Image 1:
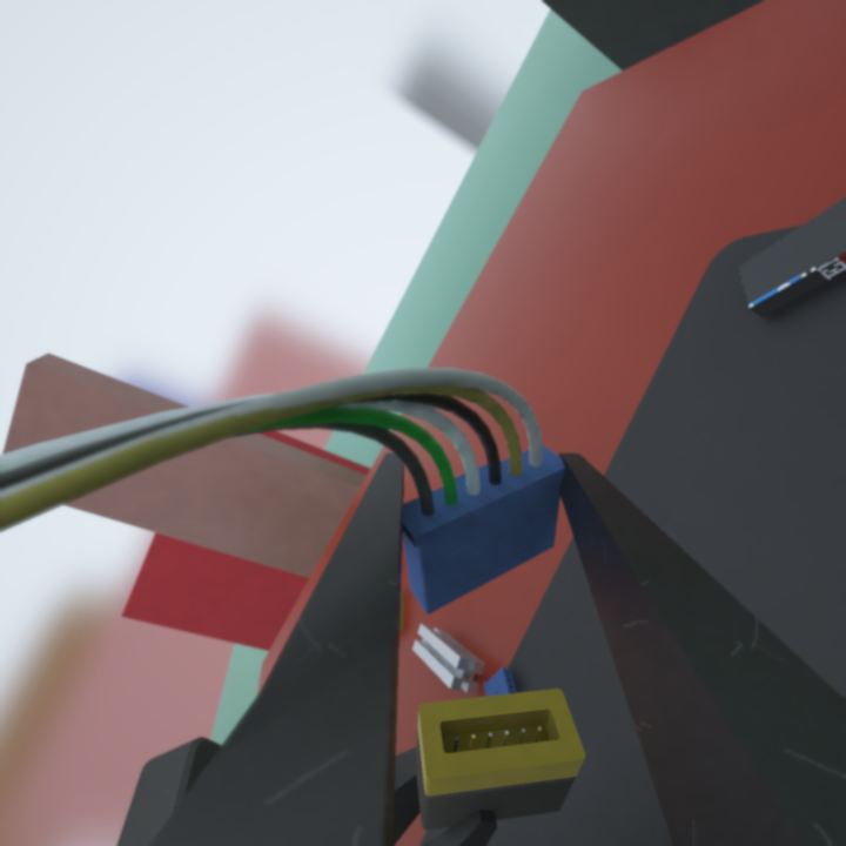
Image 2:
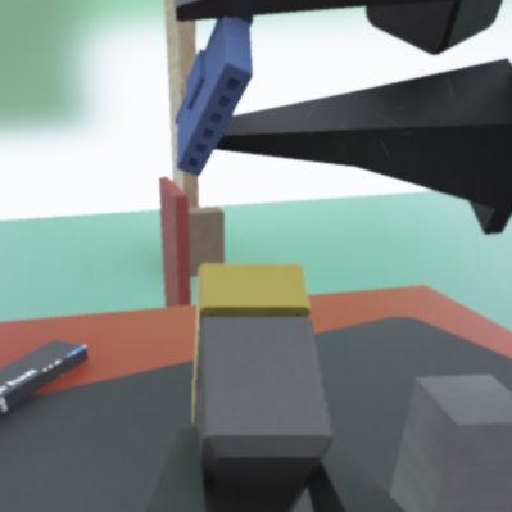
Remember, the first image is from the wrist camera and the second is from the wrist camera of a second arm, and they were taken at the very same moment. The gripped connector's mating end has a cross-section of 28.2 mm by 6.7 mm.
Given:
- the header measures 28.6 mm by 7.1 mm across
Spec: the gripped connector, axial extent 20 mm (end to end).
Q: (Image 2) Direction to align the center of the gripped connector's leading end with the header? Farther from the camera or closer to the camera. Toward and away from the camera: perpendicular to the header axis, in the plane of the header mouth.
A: farther
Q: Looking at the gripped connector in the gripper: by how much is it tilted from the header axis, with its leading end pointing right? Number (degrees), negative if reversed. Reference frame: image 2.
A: -2
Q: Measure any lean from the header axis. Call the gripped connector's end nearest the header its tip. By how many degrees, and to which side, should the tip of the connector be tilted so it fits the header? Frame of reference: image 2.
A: 2° to the right
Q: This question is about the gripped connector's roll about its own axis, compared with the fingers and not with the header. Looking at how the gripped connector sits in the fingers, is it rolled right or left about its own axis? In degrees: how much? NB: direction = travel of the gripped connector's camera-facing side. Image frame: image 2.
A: right, 28°
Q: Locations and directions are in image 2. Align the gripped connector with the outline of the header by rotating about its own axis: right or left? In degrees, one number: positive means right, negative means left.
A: -22
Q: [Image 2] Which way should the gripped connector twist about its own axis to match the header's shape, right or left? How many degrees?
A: left, 22°
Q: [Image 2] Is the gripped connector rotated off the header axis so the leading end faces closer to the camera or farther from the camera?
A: farther
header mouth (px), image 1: [499, 730]
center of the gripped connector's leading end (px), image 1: [484, 566]
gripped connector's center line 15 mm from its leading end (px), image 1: [484, 508]
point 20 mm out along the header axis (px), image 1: [510, 686]
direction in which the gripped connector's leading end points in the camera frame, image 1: [0.07, 0.83, 0.56]
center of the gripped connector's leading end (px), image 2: [211, 126]
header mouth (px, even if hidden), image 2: [239, 340]
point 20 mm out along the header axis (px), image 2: [233, 264]
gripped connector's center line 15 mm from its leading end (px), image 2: [210, 84]
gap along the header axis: 55.5 mm
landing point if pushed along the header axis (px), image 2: [222, 308]
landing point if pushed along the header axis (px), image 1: [461, 718]
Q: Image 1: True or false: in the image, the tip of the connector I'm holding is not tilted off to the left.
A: True
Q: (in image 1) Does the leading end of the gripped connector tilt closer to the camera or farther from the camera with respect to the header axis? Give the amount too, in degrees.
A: farther, 3°
